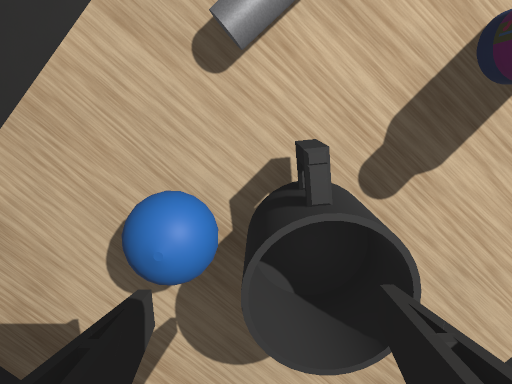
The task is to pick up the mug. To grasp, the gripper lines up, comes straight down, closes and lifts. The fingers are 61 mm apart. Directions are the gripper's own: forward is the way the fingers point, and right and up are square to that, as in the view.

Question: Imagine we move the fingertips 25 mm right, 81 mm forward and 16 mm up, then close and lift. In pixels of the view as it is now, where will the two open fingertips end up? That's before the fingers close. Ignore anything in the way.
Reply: (251, 184) and (378, 181)

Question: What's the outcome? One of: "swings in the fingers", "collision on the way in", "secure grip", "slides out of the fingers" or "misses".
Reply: secure grip

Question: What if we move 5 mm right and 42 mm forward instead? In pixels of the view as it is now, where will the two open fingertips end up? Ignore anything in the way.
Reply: (199, 247) and (356, 244)

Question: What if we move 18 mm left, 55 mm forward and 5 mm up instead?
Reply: (150, 226) and (294, 223)

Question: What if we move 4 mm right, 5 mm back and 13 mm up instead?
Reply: (157, 270) and (404, 265)
